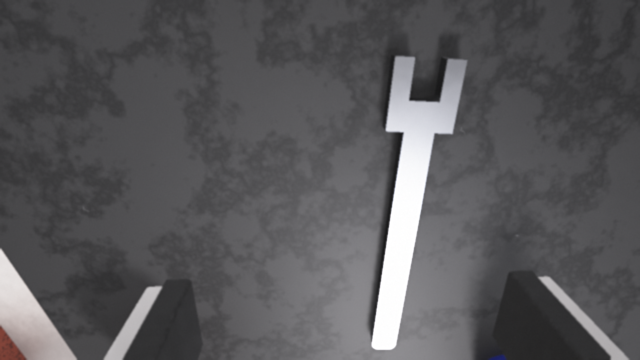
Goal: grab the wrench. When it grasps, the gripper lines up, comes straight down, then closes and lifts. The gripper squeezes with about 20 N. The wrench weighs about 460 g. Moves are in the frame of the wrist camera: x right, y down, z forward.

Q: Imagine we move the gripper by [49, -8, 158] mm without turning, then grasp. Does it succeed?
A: Yes.

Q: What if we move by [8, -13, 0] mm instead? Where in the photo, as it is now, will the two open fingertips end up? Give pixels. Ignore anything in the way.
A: [229, 262] and [529, 254]

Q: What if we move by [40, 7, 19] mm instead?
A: [344, 314] and [592, 306]

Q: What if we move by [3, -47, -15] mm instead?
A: [190, 126] and [547, 122]
